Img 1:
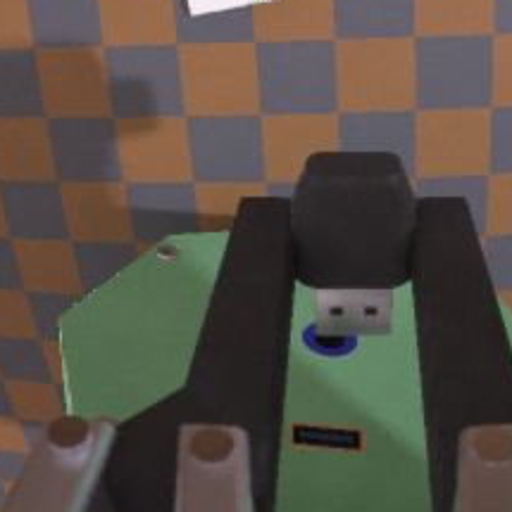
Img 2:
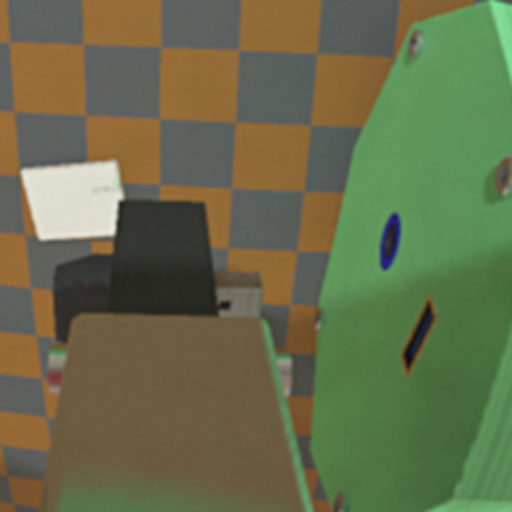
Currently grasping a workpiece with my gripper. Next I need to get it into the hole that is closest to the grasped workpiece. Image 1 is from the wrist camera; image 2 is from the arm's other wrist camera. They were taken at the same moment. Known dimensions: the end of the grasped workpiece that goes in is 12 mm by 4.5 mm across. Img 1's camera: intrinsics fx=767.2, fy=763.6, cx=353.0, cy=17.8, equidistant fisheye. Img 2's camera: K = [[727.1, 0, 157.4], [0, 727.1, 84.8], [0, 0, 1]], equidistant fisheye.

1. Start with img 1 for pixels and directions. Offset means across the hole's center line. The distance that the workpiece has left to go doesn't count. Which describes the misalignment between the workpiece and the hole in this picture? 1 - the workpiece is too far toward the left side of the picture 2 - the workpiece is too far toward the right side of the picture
2
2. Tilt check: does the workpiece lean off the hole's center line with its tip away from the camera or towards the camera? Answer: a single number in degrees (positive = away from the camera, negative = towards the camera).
+7
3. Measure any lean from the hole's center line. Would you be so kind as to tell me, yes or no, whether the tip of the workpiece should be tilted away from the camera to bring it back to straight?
No
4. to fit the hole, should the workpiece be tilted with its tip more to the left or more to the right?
left
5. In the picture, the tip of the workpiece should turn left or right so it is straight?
left
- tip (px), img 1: (353, 326)
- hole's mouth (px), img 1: (327, 437)
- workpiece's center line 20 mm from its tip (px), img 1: (353, 230)
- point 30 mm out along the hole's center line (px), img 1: (350, 315)
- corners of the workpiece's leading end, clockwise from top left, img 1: (316, 316), (390, 316), (391, 335), (315, 335)
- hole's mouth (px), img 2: (418, 336)
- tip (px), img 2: (258, 309)
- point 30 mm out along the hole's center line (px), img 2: (244, 309)
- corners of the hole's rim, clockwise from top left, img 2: (429, 299), (435, 318), (407, 373), (402, 354)
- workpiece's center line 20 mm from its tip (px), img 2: (131, 307)
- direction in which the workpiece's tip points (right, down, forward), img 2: [1.00, 0.03, 0.01]
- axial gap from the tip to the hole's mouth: 28.0 mm
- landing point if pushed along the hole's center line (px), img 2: (420, 334)
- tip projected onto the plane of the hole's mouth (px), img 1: (331, 439)
